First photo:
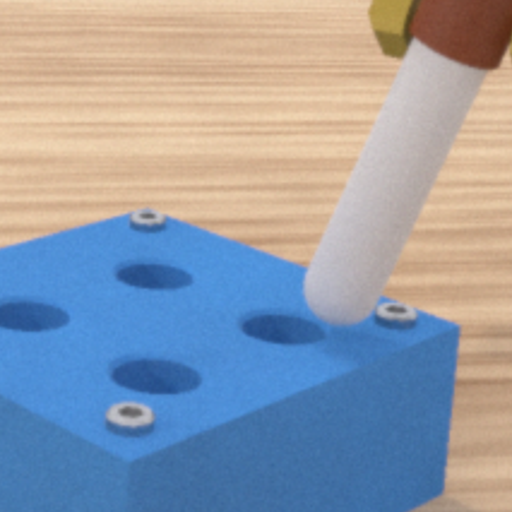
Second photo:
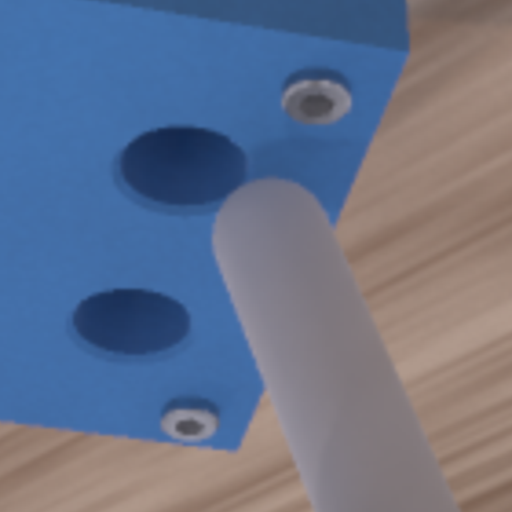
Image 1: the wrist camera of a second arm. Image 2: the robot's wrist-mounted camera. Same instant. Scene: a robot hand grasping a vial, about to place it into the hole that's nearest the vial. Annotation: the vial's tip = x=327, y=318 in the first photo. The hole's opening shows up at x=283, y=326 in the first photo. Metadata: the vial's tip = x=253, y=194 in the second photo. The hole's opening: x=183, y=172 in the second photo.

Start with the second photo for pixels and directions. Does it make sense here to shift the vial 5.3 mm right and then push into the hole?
Not yet. That move goes the wrong way. Swing the vial's back end 19° left and 3° to the far side, pivoting on its tip. Shift the vial 5.3 mm left. Then push it straight in.
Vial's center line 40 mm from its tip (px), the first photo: x=470, y=12
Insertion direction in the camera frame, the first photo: [-0.05, 0.97, 0.23]
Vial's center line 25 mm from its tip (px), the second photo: x=371, y=476
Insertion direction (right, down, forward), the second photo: [0.00, -0.67, 0.74]
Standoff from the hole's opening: 2.3 mm
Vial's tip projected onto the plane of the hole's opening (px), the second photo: x=254, y=170
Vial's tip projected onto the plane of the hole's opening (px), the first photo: x=326, y=336
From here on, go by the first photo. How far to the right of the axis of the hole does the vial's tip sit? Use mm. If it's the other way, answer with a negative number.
5.0
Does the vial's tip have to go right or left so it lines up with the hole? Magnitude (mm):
Left, 5.0 mm
